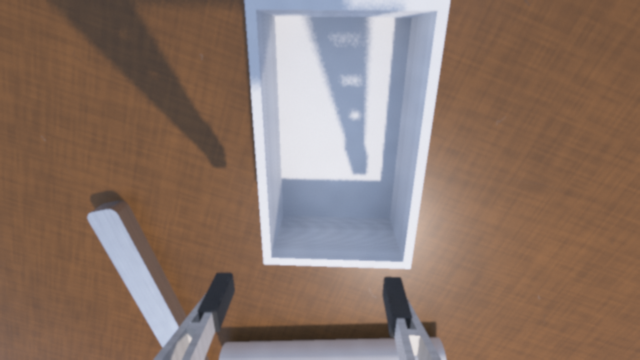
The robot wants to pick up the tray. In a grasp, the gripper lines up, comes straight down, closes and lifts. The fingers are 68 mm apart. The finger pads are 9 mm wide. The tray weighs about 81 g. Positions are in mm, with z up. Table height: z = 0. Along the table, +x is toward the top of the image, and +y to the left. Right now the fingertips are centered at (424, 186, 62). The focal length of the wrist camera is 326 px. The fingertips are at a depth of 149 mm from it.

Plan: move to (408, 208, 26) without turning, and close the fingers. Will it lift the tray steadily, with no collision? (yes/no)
no

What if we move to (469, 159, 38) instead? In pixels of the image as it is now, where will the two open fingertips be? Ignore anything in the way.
(294, 173) and (440, 175)

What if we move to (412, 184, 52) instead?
(246, 288) and (382, 291)
